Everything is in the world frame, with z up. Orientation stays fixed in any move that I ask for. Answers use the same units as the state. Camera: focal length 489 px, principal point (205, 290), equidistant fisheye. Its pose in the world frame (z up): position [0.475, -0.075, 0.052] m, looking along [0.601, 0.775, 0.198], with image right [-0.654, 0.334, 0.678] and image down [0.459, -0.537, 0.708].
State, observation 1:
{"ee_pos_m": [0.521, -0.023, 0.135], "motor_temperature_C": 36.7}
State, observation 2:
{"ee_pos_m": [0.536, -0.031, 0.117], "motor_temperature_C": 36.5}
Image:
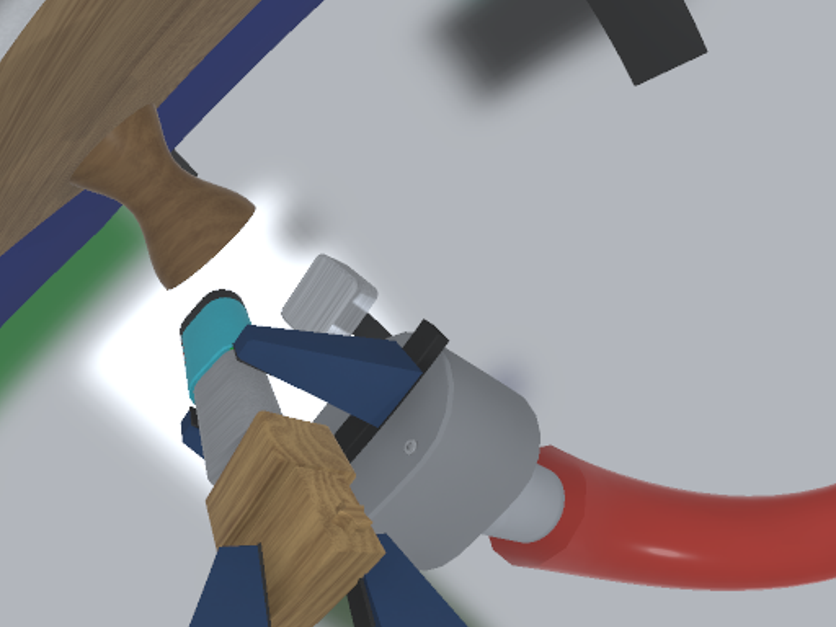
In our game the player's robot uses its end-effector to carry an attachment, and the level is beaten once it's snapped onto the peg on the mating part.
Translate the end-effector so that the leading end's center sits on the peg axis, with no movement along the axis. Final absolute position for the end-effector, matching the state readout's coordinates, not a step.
[0.542, -0.033, 0.121]
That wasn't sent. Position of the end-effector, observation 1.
[0.521, -0.023, 0.135]
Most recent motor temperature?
36.5 C
